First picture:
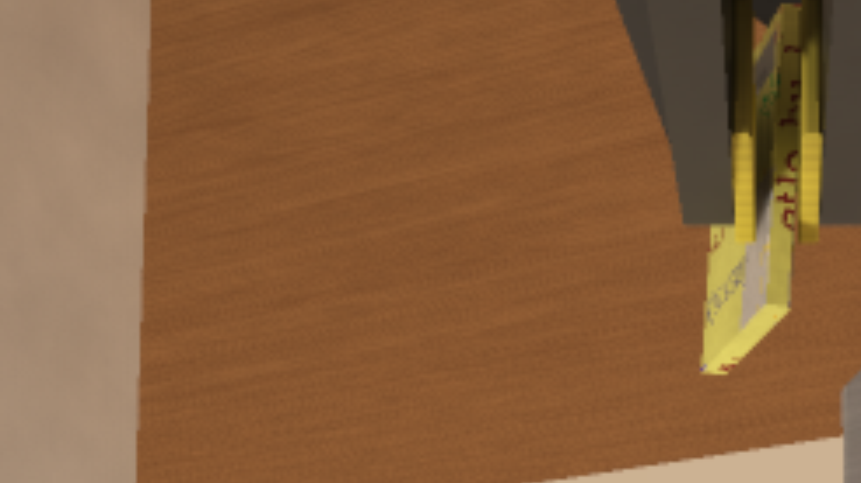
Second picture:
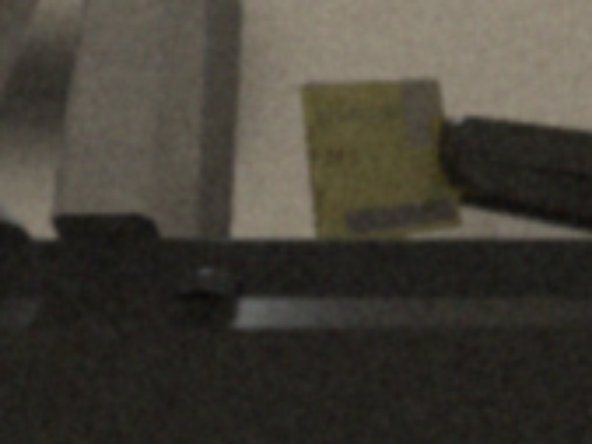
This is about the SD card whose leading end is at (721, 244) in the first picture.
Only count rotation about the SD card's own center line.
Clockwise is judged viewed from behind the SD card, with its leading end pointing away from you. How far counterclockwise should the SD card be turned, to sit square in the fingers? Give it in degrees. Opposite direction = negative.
4
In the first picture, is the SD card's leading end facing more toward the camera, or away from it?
Away
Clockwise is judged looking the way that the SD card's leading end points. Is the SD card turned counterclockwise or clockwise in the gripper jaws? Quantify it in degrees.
4 deg clockwise
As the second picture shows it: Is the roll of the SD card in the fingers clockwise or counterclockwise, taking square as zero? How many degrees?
4 deg counterclockwise
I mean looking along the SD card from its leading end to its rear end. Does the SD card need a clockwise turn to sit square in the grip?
Yes
